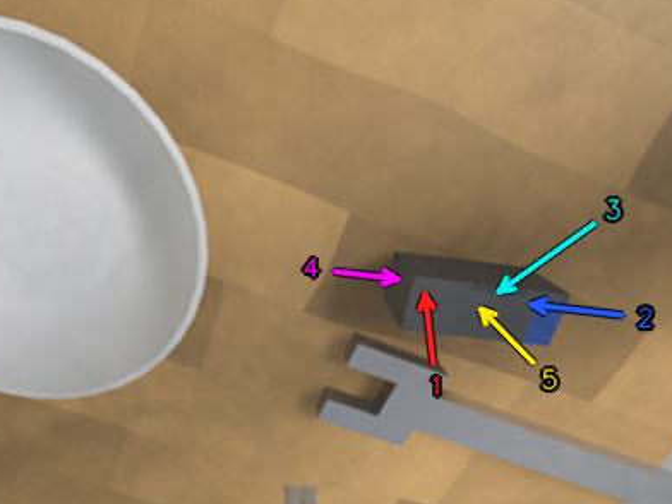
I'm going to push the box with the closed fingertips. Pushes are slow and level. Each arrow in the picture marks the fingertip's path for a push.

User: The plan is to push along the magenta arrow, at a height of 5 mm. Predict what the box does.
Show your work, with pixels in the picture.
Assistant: The push goes from (335, 271) to (397, 279).
In the picture, it goes mostly right.
The center of mass is at (468, 296). Projected to the push's height, it's at (458, 286).
The push's line passes through the center of mass.
Pushing right, through the center of mass, slides it with almost no turn.
Answer: It slides along with almost no turn.
